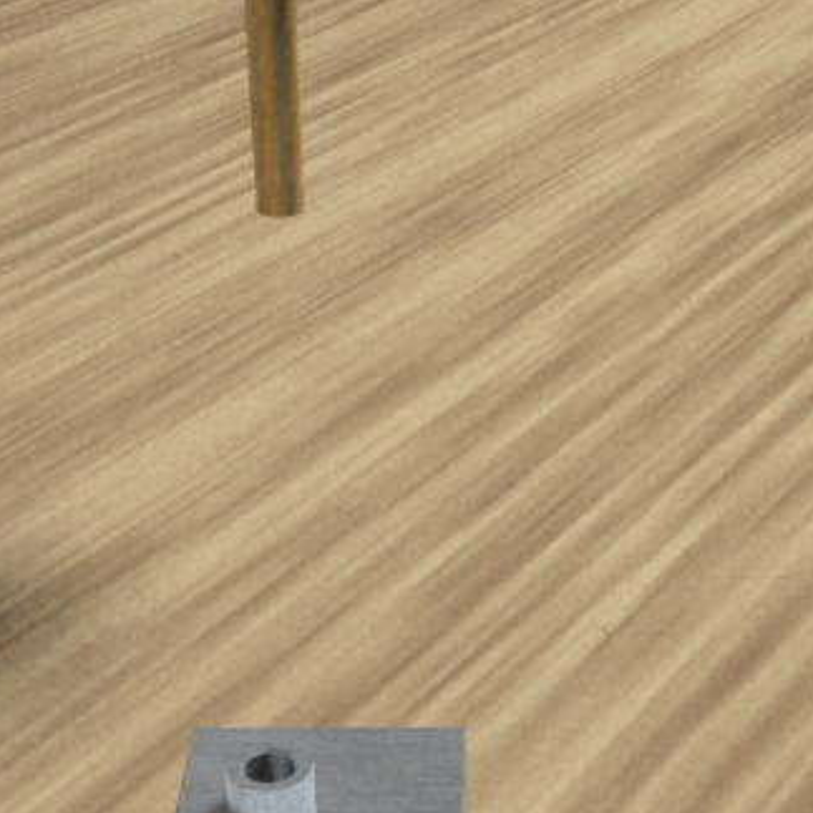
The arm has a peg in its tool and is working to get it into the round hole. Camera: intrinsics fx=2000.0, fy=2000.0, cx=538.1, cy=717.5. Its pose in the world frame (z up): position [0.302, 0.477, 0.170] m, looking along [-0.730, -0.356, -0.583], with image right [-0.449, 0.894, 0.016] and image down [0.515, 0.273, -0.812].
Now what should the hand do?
Move the peg 0.72 cm left and 0.89 cm closer to the camera. Then push it straight in.

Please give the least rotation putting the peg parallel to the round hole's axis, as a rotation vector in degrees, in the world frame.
[1, 0, 0]

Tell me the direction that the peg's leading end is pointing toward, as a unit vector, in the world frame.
[0.01, -0.01, -1.00]

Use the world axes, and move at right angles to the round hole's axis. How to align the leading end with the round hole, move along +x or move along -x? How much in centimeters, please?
1.14 cm +x

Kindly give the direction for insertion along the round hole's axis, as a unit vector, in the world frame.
[0.00, 0.00, -1.00]

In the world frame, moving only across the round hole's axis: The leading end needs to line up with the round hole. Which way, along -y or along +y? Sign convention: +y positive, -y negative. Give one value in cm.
-0.08

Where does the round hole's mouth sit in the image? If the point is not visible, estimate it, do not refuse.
(269, 764)

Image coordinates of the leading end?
(280, 208)

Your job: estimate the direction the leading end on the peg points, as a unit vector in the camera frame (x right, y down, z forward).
[-0.03, 0.81, 0.58]

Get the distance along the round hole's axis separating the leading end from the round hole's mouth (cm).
8.58

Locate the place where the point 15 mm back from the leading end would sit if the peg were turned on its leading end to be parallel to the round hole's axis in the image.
(273, 96)

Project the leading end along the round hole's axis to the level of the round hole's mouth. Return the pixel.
(312, 728)
